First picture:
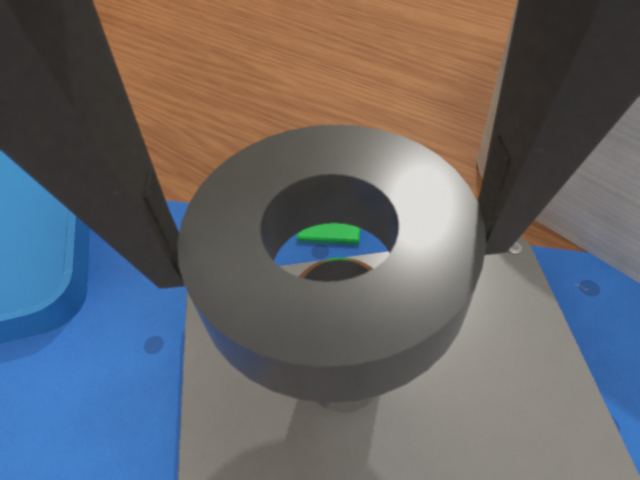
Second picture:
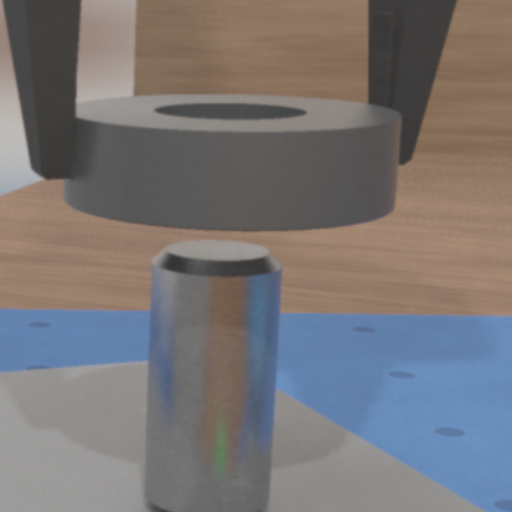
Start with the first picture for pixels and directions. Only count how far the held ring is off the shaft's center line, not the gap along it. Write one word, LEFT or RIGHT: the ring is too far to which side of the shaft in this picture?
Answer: LEFT
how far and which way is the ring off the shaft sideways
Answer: 1.0 mm left
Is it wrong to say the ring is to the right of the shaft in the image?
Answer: Yes
